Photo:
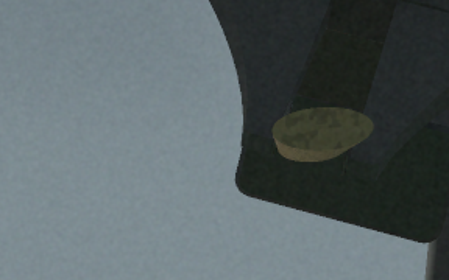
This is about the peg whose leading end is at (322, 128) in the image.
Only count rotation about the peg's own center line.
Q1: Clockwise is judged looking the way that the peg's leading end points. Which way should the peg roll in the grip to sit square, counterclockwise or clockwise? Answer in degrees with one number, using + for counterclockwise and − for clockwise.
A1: +18
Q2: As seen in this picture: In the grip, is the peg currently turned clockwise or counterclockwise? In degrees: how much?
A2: Counterclockwise, 18°
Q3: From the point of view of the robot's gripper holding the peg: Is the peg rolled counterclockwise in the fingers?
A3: No
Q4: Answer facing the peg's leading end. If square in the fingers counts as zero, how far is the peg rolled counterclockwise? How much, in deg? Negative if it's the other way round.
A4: +18
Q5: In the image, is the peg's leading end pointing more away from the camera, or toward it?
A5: Toward
